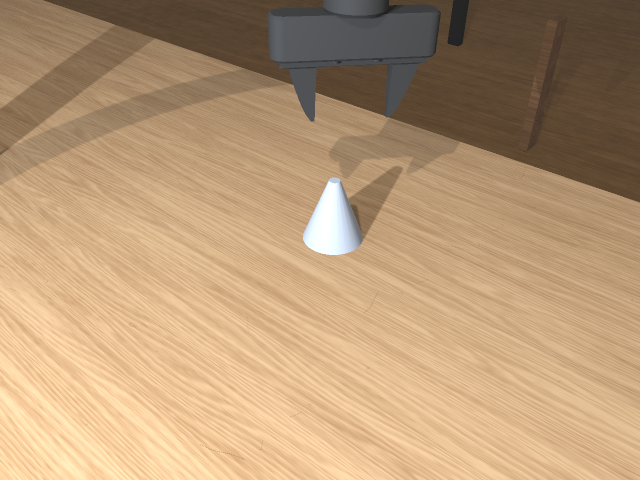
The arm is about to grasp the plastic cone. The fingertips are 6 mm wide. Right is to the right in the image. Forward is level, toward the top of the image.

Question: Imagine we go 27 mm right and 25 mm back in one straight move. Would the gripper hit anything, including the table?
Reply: No.
